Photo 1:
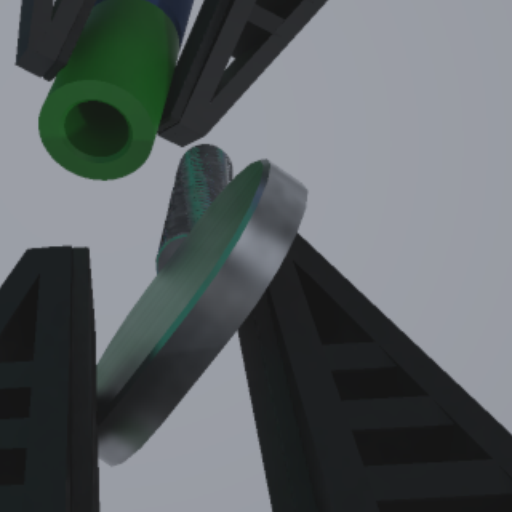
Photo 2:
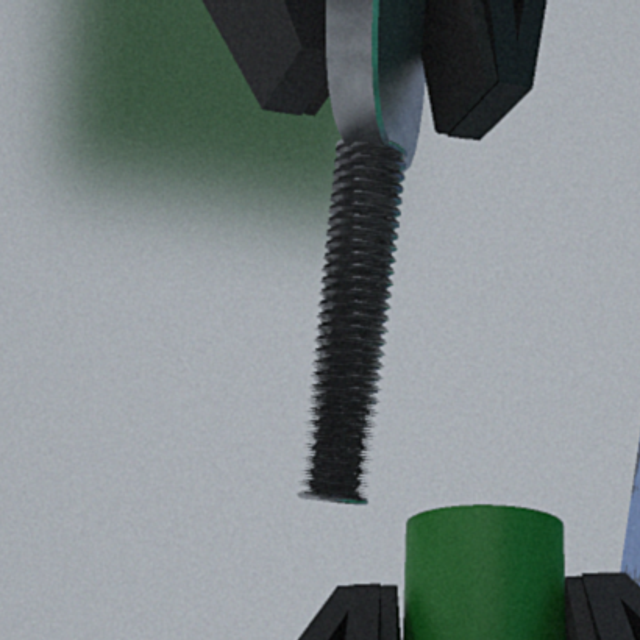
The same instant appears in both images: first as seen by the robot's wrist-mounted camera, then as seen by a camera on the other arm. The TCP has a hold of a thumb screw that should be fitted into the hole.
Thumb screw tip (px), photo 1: (205, 169)
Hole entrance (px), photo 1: (95, 131)
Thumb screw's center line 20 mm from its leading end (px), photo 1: (193, 246)
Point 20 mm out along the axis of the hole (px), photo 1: (44, 269)
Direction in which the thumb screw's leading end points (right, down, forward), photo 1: [0.14, -0.26, 0.95]
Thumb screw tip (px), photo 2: (332, 501)
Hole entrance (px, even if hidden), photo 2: (484, 526)
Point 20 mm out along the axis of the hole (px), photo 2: (485, 267)
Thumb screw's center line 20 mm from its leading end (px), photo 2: (365, 206)
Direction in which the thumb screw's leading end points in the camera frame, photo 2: [-0.11, 0.99, -0.01]
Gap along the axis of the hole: 0.08 cm
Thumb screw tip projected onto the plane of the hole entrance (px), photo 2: (332, 513)
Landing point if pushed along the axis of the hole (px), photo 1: (206, 163)

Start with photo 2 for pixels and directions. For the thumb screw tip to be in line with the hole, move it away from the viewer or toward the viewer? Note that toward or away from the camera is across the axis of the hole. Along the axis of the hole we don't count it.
Away

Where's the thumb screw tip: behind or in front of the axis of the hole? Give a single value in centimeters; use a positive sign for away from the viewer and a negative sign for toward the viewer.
-0.22

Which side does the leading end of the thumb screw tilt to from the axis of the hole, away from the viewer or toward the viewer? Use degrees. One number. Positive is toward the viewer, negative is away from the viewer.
-17

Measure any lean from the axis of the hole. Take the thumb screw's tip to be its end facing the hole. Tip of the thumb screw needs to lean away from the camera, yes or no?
No

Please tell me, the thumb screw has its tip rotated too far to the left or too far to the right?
Too far to the left.

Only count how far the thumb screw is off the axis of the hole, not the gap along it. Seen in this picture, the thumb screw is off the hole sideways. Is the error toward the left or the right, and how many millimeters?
Toward the left, 10.4 mm

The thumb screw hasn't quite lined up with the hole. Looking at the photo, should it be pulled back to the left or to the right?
It should be pulled back to the right.
